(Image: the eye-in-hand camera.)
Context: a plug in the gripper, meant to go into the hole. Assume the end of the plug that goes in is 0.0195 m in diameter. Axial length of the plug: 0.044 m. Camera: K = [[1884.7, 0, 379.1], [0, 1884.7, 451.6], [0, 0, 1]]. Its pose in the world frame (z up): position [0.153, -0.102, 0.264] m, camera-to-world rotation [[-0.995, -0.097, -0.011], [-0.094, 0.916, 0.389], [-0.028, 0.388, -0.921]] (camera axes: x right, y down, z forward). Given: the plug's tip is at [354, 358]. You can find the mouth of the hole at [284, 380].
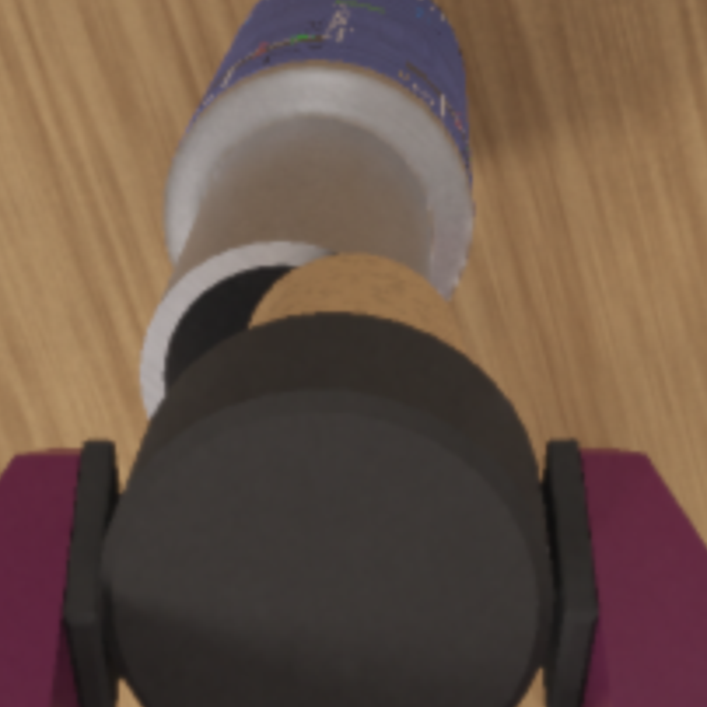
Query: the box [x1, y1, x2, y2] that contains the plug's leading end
[245, 253, 463, 458]

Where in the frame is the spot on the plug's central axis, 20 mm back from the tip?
[342, 454]

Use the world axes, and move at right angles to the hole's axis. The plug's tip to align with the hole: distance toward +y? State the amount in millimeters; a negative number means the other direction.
2.9

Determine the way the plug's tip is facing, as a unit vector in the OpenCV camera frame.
[0.03, -0.39, 0.92]

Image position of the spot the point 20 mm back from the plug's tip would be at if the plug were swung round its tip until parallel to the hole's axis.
[342, 454]

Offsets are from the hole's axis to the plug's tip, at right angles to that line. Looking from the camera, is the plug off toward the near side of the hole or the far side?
Near side

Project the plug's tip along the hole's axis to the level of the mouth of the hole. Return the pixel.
[354, 353]

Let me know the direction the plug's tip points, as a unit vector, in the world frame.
[0.00, 0.00, -1.00]

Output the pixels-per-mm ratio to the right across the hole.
12.2

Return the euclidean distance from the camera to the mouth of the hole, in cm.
15.4 cm

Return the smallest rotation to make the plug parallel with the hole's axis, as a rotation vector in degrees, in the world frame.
[0, 0, 0]

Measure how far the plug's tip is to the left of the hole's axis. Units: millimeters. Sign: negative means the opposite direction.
-5.3

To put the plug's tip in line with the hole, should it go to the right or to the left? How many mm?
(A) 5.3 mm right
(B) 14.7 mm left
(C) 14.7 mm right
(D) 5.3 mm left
D
